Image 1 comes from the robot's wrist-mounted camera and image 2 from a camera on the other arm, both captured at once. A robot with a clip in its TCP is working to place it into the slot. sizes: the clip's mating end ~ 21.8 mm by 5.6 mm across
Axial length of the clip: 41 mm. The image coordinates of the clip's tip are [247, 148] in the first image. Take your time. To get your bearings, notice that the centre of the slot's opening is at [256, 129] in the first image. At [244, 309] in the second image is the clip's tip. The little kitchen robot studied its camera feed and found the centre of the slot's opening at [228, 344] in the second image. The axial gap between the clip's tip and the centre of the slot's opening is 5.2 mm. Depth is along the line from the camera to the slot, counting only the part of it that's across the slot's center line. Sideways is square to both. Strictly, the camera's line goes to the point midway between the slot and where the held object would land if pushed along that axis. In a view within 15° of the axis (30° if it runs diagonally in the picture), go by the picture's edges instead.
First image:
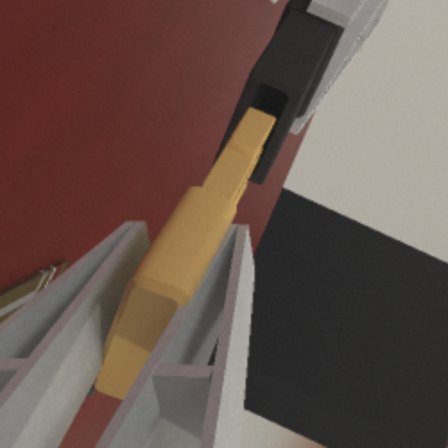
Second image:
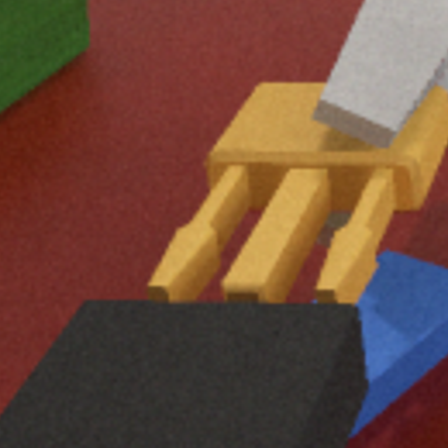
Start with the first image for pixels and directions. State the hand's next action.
It's lined up and straight, so push it straight in.
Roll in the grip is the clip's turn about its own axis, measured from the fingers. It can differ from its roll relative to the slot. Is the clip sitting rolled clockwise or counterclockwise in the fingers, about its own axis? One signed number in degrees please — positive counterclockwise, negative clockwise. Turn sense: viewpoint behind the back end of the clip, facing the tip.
-26
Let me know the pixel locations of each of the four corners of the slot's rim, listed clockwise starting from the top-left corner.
[259, 81], [290, 94], [254, 175], [224, 163]
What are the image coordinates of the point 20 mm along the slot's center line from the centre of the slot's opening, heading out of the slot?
[214, 204]
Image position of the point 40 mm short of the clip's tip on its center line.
[138, 341]
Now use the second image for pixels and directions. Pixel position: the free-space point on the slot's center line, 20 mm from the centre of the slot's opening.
[294, 226]
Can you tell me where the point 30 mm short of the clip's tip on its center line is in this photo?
[331, 152]
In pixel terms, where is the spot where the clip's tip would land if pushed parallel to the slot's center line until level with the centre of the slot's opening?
[225, 343]
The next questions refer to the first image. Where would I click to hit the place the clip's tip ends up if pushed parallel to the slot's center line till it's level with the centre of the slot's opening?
[256, 131]
